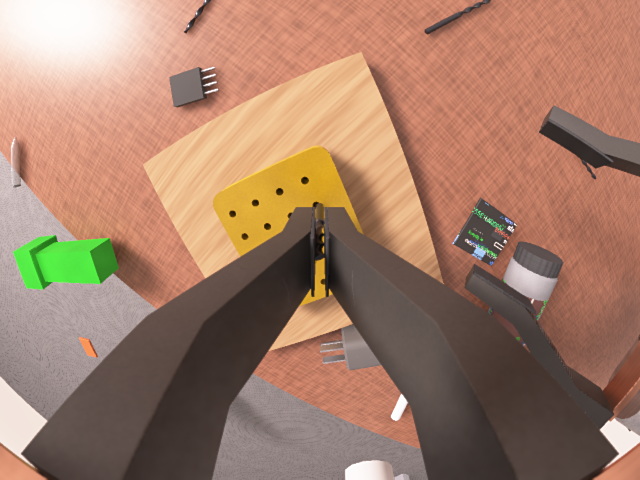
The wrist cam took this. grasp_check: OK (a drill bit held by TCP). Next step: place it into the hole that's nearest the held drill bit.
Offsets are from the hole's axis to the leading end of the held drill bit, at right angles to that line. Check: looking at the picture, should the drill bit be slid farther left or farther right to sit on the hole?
Farther left

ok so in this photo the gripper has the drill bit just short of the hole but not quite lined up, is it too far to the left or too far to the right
too far to the right
